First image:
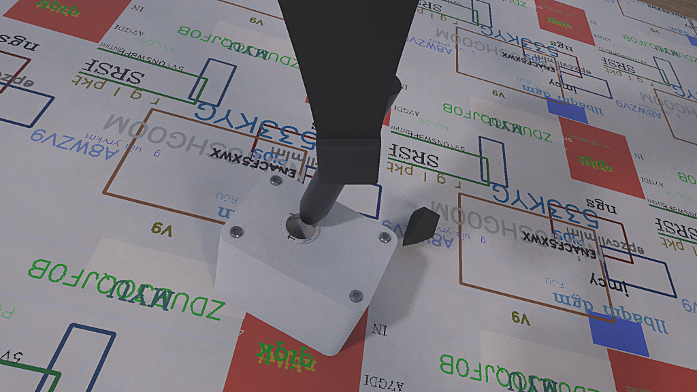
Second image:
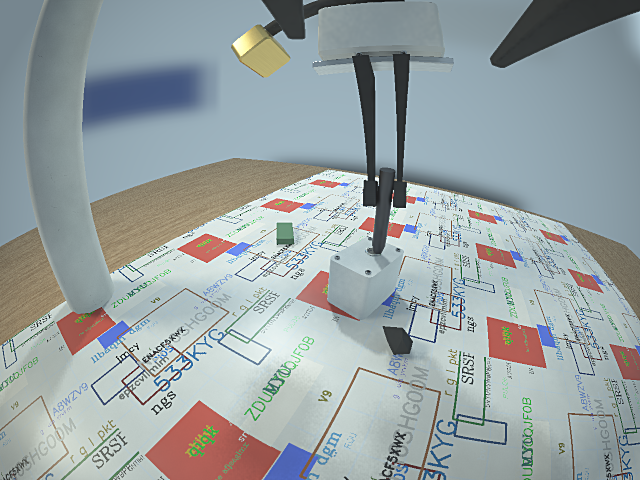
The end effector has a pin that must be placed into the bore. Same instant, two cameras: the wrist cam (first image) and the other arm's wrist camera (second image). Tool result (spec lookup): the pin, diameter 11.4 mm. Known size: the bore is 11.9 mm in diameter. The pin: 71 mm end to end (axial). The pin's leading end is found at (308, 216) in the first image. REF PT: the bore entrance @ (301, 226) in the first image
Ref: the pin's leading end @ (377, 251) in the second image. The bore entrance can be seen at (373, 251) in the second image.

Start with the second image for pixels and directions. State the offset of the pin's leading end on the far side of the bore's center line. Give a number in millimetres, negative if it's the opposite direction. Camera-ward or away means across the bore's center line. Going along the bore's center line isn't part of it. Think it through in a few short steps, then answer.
The second image: tip at (377, 251), bore at (373, 251)
The first image: tip at (308, 216), bore at (301, 226)
Let g be the gap along the axis, d the offset away from the second image's camera, and s the offset to the right in the second image
s ≈ 3.5 mm
In the second image it looks 0.2 mm out along the axis: 0.88 g + 0.47 d = 0.2
In the first image it looks 1.8 mm across the axis (right is positive): -0.97 d - 0.25 s = 1.8
Solving: g = 1.7 mm, d = -2.8 mm
Answer: -2.8
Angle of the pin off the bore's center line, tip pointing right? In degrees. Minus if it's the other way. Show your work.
Tip at (377, 251)
50 mm back along its center line: (384, 196)
If it were straight, that would be at (386, 194)
The difference has a component of 1.2 px left
At about 1.32 px/mm, that's 1.2 / 1.32 = 0.9 mm
Its rear end leans asin(0.9 / 50) = 1° that way, so its tip points right
Answer: 1
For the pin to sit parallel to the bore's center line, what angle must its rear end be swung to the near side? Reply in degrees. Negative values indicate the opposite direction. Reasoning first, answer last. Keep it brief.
If it were straight, the pin would be seen about 62° from end-on
It's seen about 56° from end-on
Its rear end leans 62 - 56 = 6° to the near side, so its tip points to the far side
Answer: -6
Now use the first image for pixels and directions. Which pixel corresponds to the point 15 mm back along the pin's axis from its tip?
(321, 194)
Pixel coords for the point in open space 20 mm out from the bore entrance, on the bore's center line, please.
(311, 194)
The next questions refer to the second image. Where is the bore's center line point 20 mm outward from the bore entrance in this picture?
(376, 229)
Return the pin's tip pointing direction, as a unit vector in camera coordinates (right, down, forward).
[0.00, 0.84, 0.54]
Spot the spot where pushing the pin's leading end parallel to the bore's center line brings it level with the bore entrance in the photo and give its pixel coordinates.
(377, 253)
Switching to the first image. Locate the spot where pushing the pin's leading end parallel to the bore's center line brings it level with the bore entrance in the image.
(308, 219)
